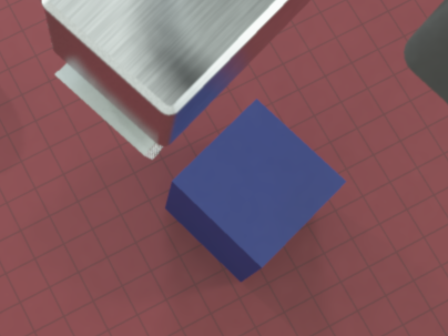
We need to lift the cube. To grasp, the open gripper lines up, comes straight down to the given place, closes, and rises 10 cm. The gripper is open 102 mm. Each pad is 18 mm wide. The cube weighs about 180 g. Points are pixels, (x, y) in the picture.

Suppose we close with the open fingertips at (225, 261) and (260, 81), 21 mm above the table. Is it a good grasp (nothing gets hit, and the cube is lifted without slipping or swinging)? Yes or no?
No
